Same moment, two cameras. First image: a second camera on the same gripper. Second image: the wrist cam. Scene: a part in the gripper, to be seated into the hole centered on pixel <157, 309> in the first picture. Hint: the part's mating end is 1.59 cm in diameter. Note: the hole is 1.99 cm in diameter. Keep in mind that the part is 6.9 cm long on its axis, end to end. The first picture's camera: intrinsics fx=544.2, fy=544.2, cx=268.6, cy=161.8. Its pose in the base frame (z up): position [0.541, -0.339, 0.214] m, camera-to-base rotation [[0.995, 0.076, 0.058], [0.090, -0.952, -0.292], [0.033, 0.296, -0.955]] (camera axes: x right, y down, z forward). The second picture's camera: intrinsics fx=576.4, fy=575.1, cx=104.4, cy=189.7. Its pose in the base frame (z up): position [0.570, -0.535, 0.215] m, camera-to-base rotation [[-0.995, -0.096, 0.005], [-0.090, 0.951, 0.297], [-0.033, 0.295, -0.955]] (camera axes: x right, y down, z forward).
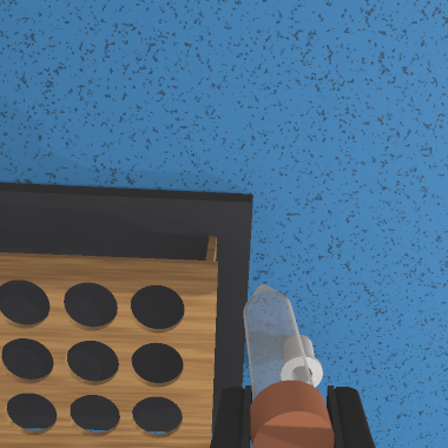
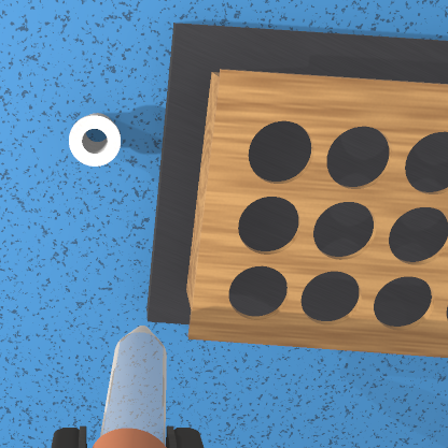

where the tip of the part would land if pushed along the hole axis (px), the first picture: (263, 280)
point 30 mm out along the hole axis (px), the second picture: (282, 342)
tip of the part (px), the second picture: (142, 330)
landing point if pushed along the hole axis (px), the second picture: (142, 320)
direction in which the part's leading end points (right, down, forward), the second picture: [0.11, -0.29, 0.95]
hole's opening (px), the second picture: (258, 293)
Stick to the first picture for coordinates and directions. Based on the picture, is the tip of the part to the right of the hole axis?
yes
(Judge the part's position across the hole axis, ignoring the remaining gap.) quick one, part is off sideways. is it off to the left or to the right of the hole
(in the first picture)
to the right
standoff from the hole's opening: 6 mm
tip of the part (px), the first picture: (263, 289)
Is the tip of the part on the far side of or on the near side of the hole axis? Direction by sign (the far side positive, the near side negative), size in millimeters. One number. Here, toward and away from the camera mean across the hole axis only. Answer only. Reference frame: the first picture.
-17
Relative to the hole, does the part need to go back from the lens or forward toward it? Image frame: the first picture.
Back from the lens, 17 mm.
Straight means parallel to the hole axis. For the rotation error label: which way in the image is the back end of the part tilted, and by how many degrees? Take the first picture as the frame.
Right, 4°
